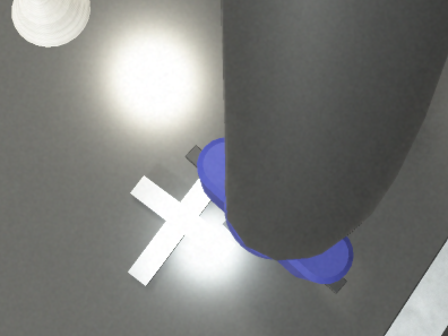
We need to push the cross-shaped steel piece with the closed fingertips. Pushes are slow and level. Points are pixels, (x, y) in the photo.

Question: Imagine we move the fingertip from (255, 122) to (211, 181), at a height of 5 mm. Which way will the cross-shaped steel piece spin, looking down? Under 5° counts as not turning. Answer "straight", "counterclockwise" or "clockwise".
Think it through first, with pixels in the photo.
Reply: In the photo, it goes mostly down.
The center of mass is at (182, 218).
The push's line passes through the center of mass.
Pushing down, through the center of mass, slides it with almost no turn.
Answer: straight
